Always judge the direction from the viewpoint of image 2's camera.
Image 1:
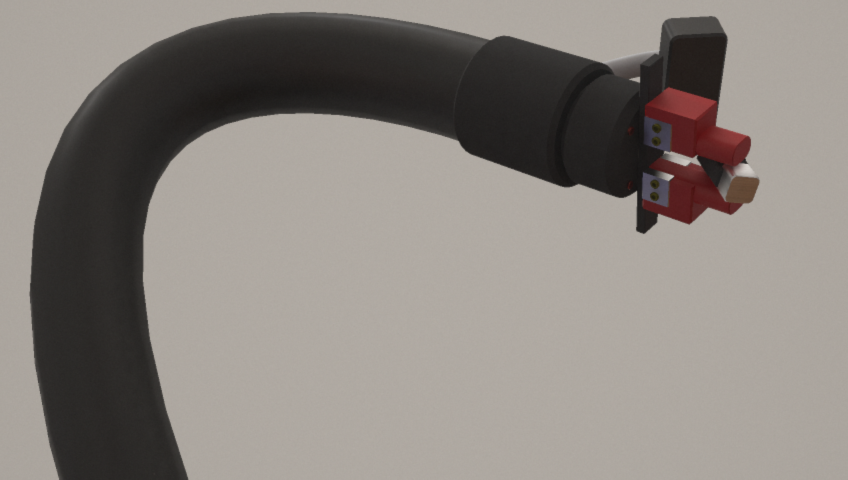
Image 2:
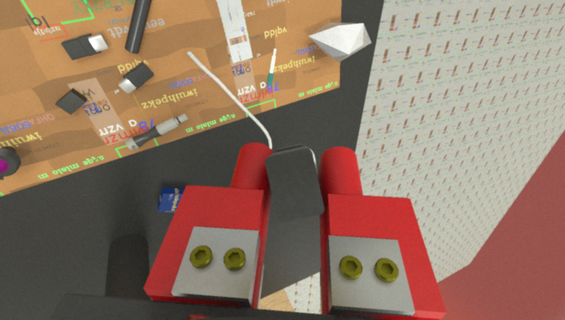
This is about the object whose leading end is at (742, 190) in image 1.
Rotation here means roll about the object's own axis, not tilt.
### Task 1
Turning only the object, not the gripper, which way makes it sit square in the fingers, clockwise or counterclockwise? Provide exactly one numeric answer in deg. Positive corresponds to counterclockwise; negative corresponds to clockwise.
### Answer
-15
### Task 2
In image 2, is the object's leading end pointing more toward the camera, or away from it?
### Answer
Away
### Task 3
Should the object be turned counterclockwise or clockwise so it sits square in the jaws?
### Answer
Clockwise
